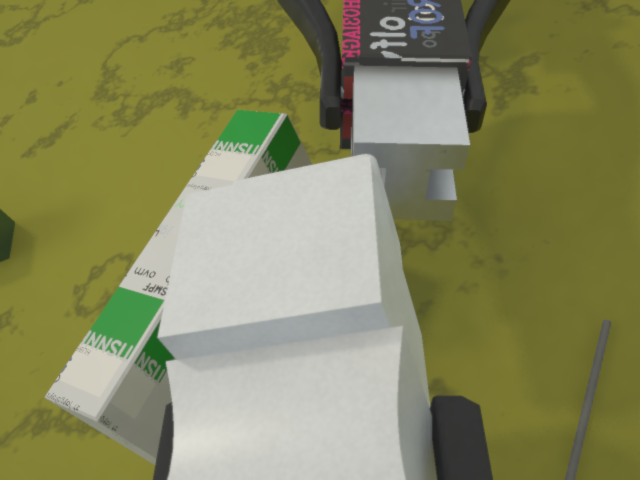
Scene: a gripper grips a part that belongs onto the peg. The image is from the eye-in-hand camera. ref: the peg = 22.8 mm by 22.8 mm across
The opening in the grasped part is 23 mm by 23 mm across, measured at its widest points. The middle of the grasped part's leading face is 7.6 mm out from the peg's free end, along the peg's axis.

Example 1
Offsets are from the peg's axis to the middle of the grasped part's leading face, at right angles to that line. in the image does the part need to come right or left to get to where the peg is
right

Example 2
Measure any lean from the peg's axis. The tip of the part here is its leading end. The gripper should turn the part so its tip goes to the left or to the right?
So the tip goes to the right.

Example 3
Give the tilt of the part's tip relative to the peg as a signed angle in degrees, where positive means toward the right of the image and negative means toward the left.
-2°

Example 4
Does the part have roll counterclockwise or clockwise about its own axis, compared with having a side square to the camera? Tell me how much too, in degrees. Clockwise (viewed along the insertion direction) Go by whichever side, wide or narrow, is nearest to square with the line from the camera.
16 deg counterclockwise

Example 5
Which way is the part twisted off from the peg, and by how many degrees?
Counterclockwise, 15°

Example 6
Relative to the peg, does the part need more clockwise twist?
Yes.

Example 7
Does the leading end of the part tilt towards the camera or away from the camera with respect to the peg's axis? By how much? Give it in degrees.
2 deg away

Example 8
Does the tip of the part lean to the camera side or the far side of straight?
It leans to the far side, by 2°.

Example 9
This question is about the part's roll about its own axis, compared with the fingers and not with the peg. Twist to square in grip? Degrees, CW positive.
+15°

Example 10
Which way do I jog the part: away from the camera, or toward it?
toward

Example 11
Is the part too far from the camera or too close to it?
Too far from the camera, by 1.6 mm.
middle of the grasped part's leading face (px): [319, 217]
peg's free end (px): [406, 184]
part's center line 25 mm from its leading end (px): [319, 317]
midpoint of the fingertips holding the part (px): [322, 403]
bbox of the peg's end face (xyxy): [350, 142, 467, 220]
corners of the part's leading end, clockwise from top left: [228, 181], [374, 150], [401, 249], [275, 271]
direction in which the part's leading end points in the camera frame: [0.00, -0.75, 0.66]
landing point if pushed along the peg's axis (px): [321, 190]
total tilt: 3 deg
